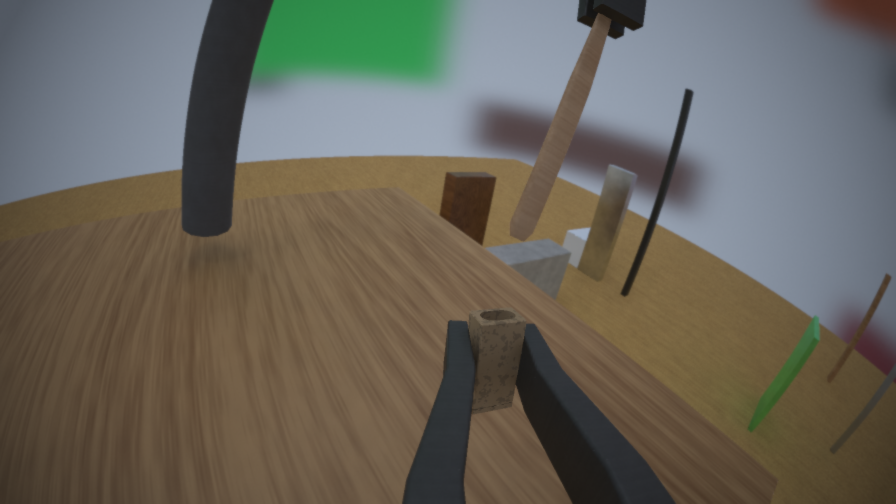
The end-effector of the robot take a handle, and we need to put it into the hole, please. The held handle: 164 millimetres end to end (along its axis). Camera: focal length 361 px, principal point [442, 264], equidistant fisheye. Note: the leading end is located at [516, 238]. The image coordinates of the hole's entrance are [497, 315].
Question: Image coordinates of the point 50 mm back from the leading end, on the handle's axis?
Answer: [569, 111]

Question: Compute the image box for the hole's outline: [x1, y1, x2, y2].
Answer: [480, 310, 515, 320]

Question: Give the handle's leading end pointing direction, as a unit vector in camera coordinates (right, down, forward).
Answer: [-0.39, 0.91, 0.13]

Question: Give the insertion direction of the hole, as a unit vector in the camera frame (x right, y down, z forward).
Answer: [-0.06, 0.96, 0.27]

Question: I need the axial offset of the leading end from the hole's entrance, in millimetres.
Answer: 27 mm

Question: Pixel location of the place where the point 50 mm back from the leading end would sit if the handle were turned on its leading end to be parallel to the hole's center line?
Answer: [527, 92]

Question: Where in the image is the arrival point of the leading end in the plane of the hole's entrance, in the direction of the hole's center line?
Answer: [508, 312]

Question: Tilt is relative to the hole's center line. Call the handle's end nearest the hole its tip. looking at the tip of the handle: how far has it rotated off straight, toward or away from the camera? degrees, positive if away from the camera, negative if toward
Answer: -11°

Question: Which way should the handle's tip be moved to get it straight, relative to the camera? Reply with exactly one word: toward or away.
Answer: away

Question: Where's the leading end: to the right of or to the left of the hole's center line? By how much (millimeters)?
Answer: right, 4 mm

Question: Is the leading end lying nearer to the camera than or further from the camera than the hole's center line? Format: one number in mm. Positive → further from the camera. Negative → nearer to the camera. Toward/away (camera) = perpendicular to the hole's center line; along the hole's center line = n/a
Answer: 4

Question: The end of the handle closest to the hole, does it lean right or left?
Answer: It leans left.

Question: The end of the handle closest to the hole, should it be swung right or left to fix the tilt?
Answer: It should be swung right.

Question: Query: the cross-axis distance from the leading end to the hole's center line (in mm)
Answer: 5 mm
